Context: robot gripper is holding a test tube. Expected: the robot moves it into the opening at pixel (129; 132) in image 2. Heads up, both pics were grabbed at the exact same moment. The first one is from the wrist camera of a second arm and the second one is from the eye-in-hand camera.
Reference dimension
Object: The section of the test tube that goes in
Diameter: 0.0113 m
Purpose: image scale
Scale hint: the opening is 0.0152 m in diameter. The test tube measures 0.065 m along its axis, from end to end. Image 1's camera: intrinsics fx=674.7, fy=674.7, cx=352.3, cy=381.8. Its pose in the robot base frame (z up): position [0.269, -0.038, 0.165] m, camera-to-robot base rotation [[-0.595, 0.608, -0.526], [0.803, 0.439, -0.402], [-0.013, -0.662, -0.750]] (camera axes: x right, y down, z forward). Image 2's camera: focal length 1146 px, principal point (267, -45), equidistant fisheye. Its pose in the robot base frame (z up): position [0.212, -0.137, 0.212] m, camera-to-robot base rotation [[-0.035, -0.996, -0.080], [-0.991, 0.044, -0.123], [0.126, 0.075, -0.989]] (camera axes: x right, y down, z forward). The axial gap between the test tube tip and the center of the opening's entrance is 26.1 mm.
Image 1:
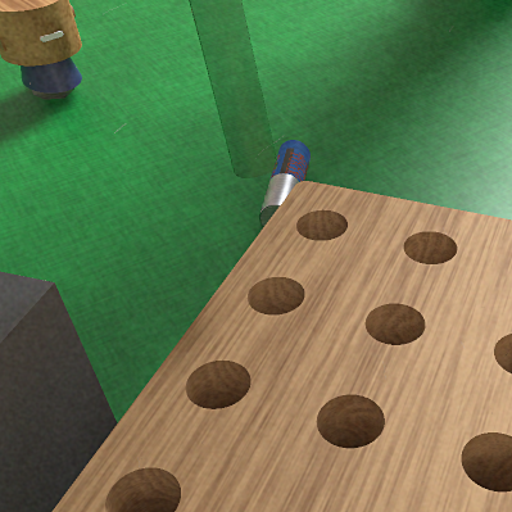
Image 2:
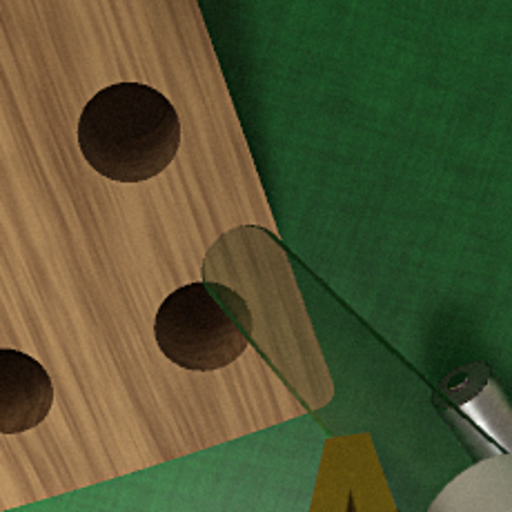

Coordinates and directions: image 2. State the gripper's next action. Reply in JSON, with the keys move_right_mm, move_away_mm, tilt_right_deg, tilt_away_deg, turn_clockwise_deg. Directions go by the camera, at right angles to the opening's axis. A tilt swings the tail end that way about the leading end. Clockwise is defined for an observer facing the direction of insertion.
{"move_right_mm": -11.6, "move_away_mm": -13.4, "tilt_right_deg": -14, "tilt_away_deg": -8, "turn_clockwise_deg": 0}
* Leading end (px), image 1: (256, 171)
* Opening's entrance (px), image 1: (276, 295)
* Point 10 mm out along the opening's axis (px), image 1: (272, 265)
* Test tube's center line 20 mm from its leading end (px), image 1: (236, 87)
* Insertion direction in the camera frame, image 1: [0.01, 0.66, 0.75]
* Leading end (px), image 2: (240, 262)
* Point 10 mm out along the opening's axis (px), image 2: (129, 149)
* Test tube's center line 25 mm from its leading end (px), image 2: (325, 353)
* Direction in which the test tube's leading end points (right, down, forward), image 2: [-0.39, -0.17, 0.91]
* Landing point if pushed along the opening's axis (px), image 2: (222, 204)
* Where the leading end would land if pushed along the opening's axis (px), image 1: (267, 254)
